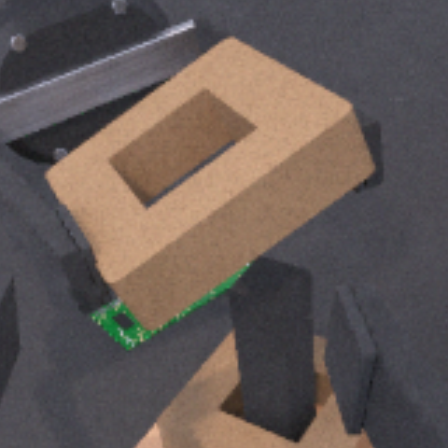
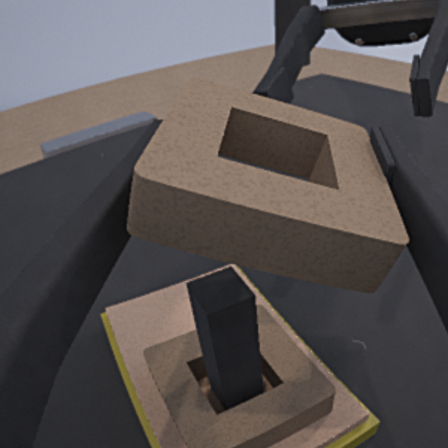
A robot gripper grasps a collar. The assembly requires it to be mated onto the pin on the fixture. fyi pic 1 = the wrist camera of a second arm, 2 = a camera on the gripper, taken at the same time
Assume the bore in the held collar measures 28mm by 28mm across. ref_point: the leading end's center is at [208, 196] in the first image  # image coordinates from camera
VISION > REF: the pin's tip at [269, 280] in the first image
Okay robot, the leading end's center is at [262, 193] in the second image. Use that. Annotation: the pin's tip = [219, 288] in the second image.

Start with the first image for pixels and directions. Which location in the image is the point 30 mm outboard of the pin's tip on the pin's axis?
[261, 183]
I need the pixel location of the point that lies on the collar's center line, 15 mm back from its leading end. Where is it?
[178, 146]
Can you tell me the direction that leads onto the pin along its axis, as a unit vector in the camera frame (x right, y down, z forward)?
[0.16, 0.72, 0.67]
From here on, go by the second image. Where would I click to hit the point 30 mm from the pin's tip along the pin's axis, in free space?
[208, 207]
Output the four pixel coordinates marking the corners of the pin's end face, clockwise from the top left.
[185, 282], [231, 265], [255, 295], [206, 315]
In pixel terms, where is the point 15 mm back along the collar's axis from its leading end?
[279, 145]
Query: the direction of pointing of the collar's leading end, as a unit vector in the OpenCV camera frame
[-0.29, 0.84, 0.46]
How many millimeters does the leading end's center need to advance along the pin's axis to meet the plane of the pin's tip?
33.1 mm
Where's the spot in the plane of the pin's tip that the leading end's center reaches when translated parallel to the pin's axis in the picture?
[266, 285]
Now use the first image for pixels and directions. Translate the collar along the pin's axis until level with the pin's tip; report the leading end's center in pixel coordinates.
[223, 303]
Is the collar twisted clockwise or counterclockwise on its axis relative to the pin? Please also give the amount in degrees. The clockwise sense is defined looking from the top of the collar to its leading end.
clockwise, 32°
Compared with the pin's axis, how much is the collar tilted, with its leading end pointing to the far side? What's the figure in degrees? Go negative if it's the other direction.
4
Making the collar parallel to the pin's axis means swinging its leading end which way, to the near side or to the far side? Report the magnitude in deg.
near side, 4°
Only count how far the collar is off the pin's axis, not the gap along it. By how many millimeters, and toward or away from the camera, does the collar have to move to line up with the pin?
7.1 mm away from the camera.
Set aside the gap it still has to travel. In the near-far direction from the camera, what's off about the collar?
It's too near the camera.
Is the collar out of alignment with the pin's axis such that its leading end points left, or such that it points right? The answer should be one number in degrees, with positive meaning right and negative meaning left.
19
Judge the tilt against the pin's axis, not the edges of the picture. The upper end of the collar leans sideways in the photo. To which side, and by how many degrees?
Left, 19°
